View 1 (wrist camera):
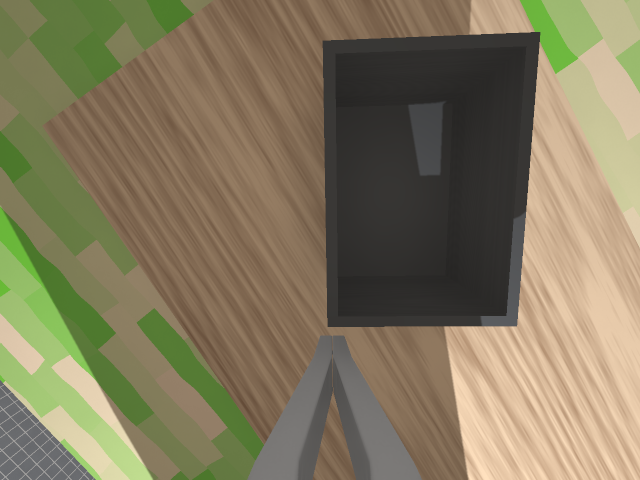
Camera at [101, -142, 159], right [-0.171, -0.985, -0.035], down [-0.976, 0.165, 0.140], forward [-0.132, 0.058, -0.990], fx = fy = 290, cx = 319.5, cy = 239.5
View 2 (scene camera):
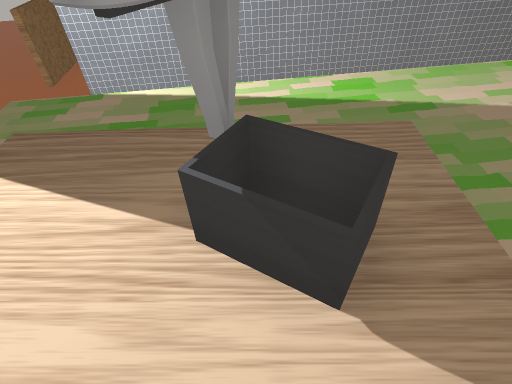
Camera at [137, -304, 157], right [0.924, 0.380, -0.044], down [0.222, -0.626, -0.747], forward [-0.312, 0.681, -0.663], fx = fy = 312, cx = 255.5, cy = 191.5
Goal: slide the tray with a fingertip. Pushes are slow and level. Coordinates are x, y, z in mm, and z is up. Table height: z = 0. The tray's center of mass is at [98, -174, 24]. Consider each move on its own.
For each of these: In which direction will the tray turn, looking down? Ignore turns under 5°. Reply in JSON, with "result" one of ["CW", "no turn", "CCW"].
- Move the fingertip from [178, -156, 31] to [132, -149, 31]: {"result": "CCW"}
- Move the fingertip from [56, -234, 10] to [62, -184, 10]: {"result": "CW"}
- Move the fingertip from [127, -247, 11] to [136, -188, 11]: {"result": "CCW"}
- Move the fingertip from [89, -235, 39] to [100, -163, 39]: {"result": "no turn"}
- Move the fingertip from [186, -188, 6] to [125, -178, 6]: {"result": "no turn"}
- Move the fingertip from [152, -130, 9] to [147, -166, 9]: {"result": "CW"}
